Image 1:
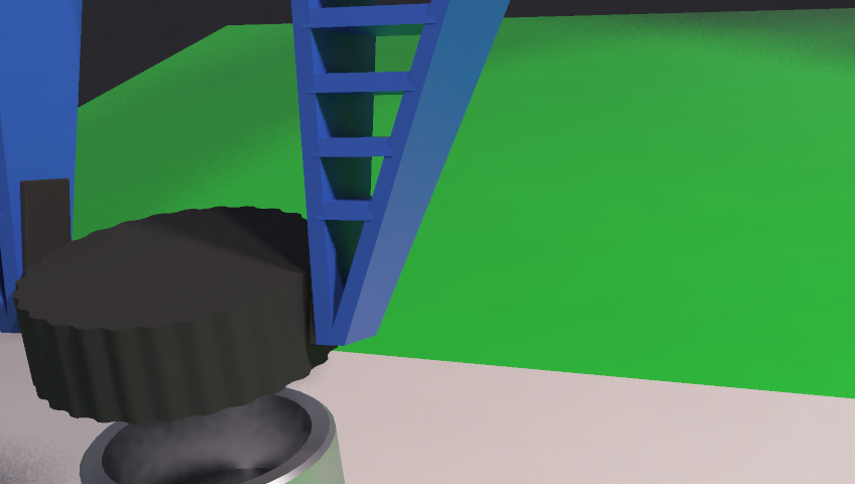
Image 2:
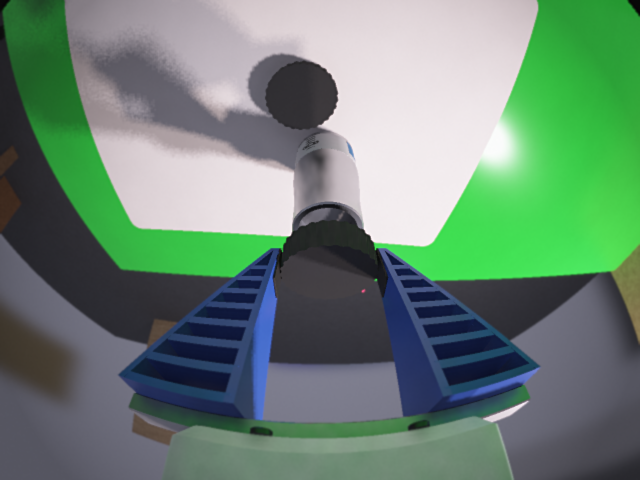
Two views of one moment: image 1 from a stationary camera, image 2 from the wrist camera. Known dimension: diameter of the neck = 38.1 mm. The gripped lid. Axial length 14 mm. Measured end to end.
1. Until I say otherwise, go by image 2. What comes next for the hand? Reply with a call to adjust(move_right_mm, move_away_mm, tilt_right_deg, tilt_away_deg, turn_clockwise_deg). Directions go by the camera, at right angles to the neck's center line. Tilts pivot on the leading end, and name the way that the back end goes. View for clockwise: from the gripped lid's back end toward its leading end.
adjust(0.0, -0.1, 0, 0, 0)
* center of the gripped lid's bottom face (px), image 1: x=189, y=349
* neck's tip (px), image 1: x=207, y=440
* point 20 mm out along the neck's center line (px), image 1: x=183, y=317
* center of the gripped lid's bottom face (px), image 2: x=328, y=252
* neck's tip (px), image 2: x=328, y=230
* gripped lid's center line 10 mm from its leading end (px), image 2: x=329, y=269
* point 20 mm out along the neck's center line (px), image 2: x=329, y=261
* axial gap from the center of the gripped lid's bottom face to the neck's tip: 15 mm
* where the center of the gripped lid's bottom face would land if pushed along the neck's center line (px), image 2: x=327, y=230
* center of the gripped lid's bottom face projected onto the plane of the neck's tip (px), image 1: x=206, y=440

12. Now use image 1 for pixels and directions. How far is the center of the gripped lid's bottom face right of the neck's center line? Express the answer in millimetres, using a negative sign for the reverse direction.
0
